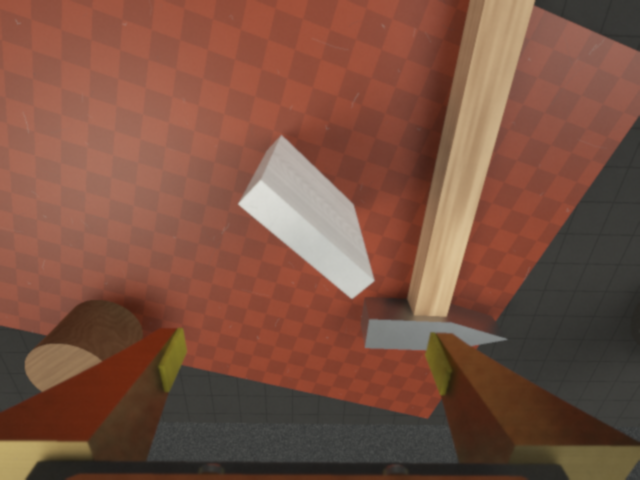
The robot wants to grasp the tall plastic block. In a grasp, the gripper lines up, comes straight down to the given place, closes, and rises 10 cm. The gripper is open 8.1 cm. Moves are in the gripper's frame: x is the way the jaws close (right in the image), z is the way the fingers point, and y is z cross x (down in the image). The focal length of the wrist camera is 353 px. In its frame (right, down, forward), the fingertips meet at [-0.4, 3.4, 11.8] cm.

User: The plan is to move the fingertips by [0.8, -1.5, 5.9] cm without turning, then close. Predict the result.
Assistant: It's held firmly, and lifts cleanly.

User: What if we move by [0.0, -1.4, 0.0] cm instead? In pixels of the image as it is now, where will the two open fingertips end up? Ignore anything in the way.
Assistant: [179, 306] and [434, 310]

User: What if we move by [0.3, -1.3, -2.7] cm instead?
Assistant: [154, 376] and [477, 381]
